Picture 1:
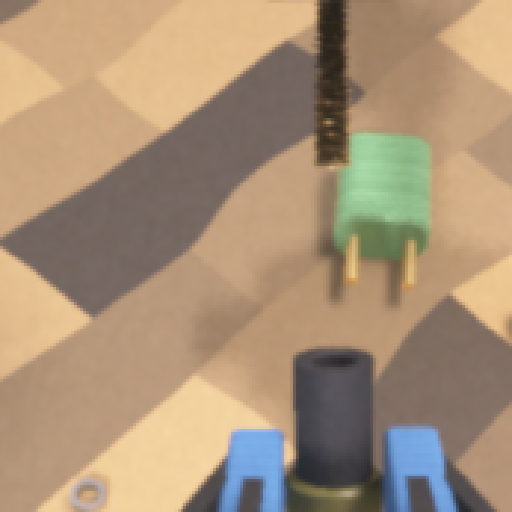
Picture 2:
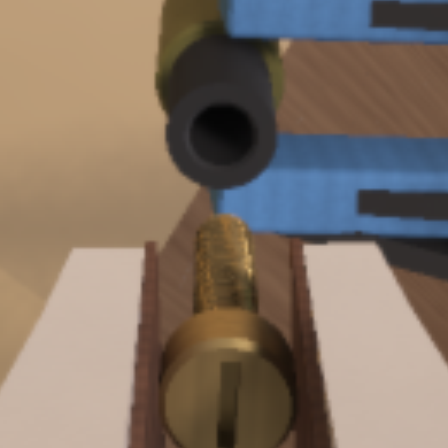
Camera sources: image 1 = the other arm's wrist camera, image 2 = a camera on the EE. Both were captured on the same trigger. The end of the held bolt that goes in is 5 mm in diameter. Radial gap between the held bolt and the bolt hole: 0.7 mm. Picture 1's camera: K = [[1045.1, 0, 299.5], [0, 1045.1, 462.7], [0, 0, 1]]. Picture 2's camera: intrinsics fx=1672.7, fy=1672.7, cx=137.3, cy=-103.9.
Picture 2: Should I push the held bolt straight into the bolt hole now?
Yes. It's lined up and straight, so slide it straight in.
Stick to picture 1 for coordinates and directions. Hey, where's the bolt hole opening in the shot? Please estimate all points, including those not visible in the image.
(333, 358)
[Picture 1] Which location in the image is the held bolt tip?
(332, 165)
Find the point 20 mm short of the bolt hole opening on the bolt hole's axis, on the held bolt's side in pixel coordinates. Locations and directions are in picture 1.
(332, 209)
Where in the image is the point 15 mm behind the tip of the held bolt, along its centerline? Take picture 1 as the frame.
(331, 37)
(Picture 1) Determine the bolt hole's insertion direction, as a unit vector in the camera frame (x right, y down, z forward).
[0.02, 0.92, 0.40]
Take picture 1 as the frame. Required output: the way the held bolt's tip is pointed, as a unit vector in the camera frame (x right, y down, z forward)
[0.02, 0.92, 0.39]
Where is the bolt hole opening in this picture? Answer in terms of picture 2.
(221, 136)
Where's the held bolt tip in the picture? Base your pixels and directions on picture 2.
(224, 240)
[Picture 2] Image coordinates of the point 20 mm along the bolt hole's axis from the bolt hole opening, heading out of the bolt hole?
(224, 214)
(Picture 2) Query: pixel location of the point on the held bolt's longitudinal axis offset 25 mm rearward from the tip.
(227, 385)
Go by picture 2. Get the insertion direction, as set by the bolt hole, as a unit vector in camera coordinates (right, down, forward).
[0.04, -0.20, 0.98]
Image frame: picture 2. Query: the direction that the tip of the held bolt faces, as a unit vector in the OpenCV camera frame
[0.04, -0.20, 0.98]
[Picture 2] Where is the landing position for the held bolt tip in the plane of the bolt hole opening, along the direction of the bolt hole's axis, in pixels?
(221, 136)
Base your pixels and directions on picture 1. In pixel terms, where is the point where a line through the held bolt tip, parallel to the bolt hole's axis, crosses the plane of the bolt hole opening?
(333, 358)
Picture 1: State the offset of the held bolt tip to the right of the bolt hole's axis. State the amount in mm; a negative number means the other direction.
0.0
